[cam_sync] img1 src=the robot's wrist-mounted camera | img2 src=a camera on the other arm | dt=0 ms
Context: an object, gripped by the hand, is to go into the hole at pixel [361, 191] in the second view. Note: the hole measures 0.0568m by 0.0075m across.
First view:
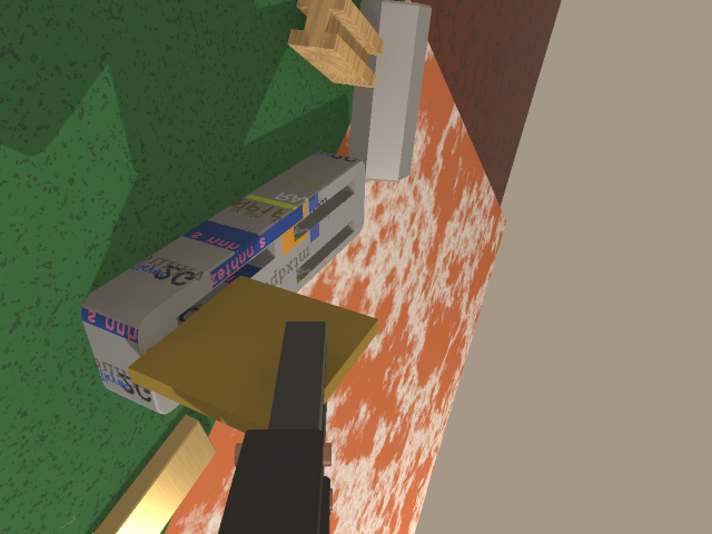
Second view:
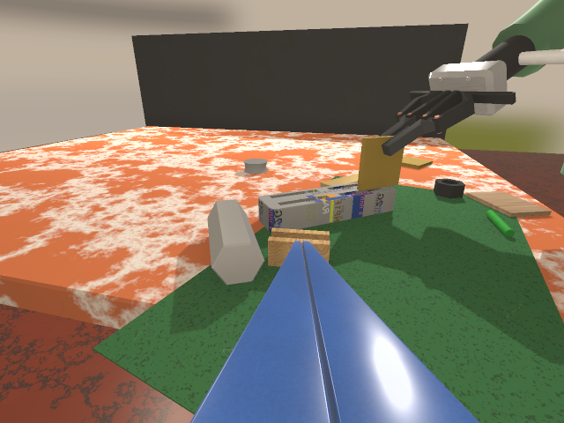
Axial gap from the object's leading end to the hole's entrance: 1.8 mm

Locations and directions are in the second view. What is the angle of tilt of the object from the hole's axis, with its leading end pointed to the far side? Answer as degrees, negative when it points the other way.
0
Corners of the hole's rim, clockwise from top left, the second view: (337, 193), (378, 187), (383, 189), (341, 195)
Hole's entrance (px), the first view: (231, 284)
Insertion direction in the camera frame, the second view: [-0.01, 0.92, 0.38]
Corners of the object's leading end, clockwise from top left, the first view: (126, 367), (240, 275), (242, 288), (131, 381)
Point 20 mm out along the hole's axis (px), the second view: (363, 173)
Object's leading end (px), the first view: (191, 323)
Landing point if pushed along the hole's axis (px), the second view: (377, 188)
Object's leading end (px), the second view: (378, 187)

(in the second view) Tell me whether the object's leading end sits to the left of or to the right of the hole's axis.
Right

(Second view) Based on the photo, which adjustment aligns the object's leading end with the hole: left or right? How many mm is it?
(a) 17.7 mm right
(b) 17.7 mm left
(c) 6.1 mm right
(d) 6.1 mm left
b

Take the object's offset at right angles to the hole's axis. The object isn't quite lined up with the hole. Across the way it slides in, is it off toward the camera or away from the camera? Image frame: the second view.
away

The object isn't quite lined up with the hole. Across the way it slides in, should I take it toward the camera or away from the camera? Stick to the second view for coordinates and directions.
toward
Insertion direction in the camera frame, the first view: [-0.89, -0.26, 0.38]
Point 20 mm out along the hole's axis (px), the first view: (276, 299)
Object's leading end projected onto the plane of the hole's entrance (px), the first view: (187, 321)
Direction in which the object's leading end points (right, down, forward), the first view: [-0.89, -0.26, 0.39]

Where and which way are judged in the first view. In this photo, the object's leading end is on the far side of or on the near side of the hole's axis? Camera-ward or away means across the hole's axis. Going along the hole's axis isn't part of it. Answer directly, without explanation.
Near side

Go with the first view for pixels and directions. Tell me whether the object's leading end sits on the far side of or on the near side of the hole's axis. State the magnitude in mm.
16.8 mm to the near side
